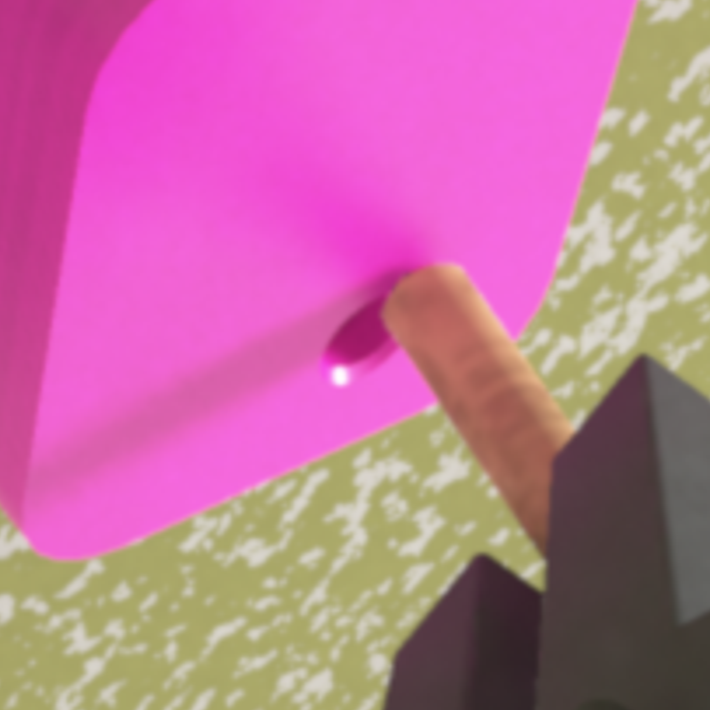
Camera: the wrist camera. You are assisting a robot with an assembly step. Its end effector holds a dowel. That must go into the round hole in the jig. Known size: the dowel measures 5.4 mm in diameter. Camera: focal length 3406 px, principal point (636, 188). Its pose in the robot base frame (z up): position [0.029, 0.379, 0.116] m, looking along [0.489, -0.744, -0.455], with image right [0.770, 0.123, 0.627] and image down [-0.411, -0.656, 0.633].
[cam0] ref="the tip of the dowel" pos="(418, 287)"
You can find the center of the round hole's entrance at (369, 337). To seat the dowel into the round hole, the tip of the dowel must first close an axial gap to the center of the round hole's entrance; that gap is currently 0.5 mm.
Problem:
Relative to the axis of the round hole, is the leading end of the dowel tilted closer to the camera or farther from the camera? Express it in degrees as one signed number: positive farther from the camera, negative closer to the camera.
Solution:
+7.5
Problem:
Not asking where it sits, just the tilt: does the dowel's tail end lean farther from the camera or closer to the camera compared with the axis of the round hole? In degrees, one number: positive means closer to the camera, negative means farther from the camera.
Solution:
+7.5
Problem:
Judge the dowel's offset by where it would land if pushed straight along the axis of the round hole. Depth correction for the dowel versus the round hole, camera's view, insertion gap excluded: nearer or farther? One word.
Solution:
farther
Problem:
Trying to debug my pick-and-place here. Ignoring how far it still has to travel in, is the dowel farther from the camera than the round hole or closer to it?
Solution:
Closer
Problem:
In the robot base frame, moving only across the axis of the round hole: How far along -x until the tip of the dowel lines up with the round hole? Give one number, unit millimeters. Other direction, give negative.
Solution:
+3
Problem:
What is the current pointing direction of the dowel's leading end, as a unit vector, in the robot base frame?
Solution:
[0.17, -0.06, -0.98]
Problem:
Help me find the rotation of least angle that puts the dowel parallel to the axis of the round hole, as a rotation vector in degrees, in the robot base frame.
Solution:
[3, 10, 0]
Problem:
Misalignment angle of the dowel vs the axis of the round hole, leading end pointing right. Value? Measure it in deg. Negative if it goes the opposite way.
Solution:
+7.0
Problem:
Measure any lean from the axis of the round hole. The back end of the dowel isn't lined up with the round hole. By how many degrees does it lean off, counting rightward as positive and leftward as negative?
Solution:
-7.0°
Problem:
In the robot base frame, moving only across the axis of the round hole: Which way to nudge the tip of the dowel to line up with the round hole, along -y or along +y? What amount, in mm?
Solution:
-y, 3 mm
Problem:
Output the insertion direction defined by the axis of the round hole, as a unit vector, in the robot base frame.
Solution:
[0.00, 0.00, -1.00]
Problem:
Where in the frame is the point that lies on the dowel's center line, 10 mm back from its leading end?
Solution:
(501, 409)
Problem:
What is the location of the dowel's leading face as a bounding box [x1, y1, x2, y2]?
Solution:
[390, 264, 446, 311]
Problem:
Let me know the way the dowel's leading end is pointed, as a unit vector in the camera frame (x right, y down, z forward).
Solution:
[-0.49, -0.66, 0.57]
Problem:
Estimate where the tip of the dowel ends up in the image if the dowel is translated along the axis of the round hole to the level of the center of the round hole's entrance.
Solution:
(413, 282)
